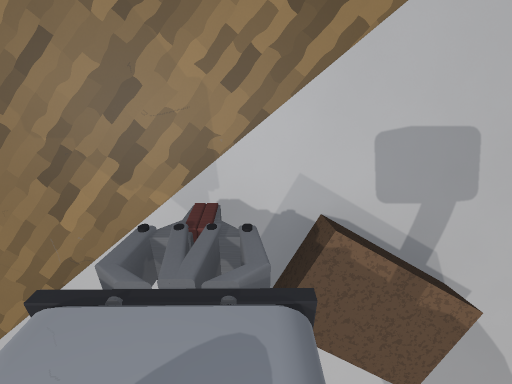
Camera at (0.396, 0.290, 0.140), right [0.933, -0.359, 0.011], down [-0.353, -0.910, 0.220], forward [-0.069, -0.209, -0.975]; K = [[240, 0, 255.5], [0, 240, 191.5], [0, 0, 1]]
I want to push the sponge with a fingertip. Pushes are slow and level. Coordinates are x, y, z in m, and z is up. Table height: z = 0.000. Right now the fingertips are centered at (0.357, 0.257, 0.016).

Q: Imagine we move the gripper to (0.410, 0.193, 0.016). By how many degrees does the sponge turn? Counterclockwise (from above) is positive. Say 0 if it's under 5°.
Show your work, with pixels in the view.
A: The push goes from (208, 222) to (335, 287).
In the view, it goes mostly right.
The center of mass is at (366, 302).
The push's line passes through the center of mass.
Pushing right, through the center of mass, slides it with almost no turn.
Answer: 0
